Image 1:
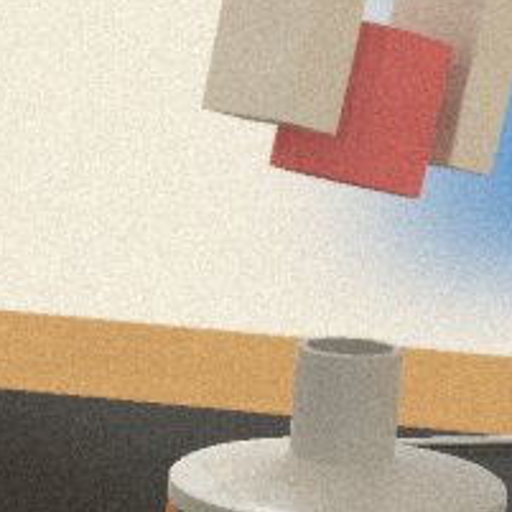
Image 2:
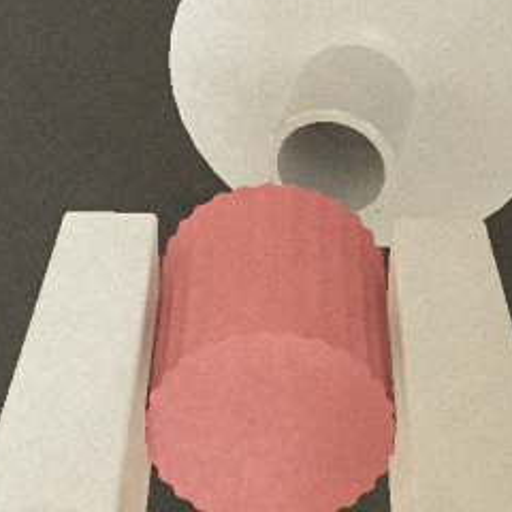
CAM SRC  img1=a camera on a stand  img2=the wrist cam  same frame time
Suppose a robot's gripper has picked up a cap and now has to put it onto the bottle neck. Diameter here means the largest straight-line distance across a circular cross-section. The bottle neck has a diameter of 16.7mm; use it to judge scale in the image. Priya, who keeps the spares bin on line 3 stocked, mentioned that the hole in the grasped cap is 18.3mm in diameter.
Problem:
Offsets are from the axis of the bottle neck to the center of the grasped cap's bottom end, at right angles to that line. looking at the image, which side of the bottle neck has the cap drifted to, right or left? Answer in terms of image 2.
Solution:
left

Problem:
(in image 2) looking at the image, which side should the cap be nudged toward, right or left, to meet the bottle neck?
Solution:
right

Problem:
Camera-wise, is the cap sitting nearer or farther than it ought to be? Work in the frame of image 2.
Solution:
nearer

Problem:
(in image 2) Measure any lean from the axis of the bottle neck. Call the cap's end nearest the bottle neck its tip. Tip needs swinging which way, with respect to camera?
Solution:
Toward the camera.

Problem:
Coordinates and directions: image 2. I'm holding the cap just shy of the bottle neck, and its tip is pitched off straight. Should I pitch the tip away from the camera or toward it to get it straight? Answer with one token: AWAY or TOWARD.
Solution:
TOWARD

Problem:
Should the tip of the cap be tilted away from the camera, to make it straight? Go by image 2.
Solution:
No

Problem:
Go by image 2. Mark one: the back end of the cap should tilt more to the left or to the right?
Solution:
left
